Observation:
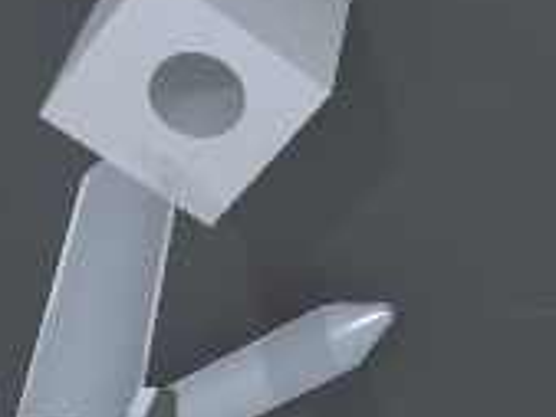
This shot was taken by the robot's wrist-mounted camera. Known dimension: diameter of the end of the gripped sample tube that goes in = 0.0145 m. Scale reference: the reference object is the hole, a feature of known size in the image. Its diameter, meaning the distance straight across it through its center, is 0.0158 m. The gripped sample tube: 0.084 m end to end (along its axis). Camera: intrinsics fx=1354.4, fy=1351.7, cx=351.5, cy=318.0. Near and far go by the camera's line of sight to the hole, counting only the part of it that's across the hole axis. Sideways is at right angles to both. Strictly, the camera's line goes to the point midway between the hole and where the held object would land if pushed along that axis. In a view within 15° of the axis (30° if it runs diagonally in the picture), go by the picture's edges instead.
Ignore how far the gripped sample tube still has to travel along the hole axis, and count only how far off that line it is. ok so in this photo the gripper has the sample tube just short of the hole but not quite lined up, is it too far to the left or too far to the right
too far to the left

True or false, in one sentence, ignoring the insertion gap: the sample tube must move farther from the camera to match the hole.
False, it must not move farther from the camera.

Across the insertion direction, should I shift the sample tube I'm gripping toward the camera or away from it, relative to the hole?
I should shift it toward the camera.

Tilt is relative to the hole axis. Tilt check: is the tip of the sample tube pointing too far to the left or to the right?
left

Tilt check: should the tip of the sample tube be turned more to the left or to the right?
right

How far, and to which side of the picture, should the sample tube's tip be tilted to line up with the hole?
5° to the right
